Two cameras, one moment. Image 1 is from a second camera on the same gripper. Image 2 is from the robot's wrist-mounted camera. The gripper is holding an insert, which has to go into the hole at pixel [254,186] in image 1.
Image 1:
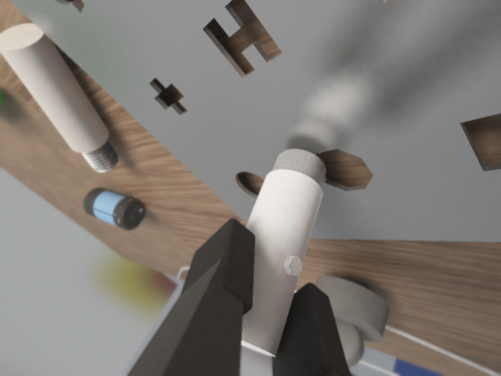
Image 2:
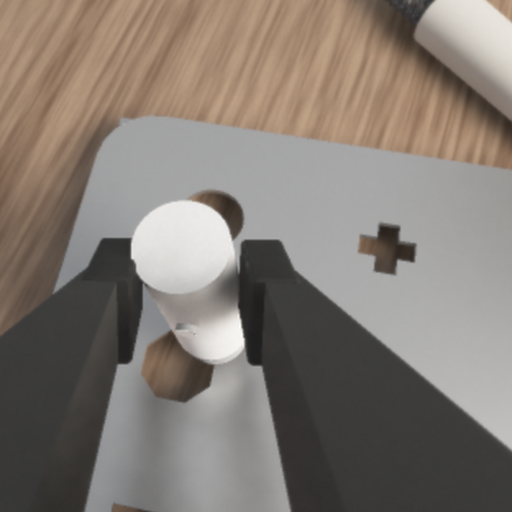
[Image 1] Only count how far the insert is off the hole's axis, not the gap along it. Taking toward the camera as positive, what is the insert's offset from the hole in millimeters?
32.5 mm
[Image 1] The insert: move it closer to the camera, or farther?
Farther
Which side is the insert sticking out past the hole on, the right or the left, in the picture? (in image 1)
right
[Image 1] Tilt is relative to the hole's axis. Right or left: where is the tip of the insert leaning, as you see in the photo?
left
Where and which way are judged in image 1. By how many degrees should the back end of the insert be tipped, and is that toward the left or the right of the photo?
7.3°, toward the left.
